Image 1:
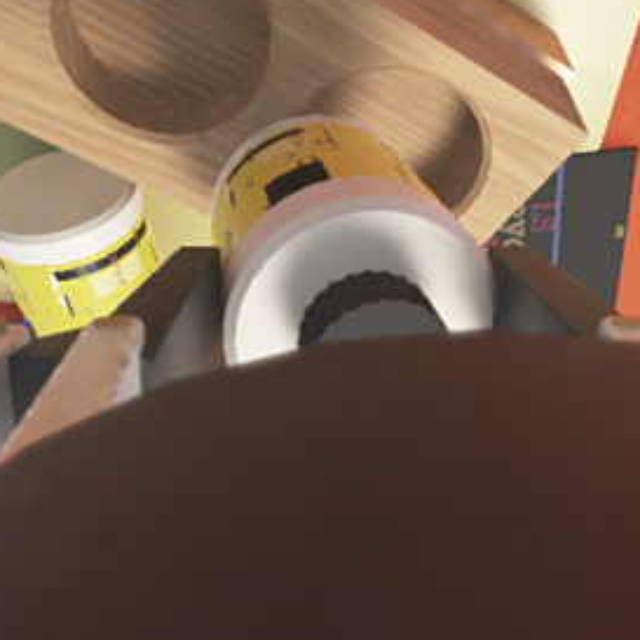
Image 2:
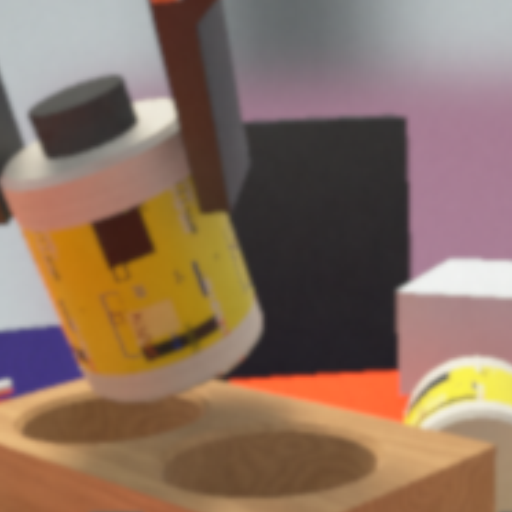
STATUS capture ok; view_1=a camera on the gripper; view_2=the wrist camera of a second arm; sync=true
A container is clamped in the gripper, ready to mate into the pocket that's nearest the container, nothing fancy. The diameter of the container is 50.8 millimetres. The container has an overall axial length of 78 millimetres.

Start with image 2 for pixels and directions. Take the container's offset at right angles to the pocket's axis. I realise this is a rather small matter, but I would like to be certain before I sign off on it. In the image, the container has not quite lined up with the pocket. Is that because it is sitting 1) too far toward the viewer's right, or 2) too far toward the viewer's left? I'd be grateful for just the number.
1
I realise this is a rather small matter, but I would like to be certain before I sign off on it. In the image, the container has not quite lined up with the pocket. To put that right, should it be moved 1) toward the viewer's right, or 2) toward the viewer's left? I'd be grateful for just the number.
2
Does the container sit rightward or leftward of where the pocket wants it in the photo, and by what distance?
Rightward, 19.4 mm
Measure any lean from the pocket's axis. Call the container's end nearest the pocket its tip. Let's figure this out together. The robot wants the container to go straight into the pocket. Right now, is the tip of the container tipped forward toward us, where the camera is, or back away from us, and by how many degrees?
Back away from us, 13.3 degrees.
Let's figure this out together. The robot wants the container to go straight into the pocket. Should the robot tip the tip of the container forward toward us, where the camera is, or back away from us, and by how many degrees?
Forward toward us, 13.3 degrees.
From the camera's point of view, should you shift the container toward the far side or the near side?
The far side
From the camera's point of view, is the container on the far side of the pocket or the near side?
The near side
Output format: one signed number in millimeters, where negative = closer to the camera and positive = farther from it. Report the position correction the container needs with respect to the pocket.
3.1
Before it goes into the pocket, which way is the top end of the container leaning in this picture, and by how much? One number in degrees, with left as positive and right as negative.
15.3°
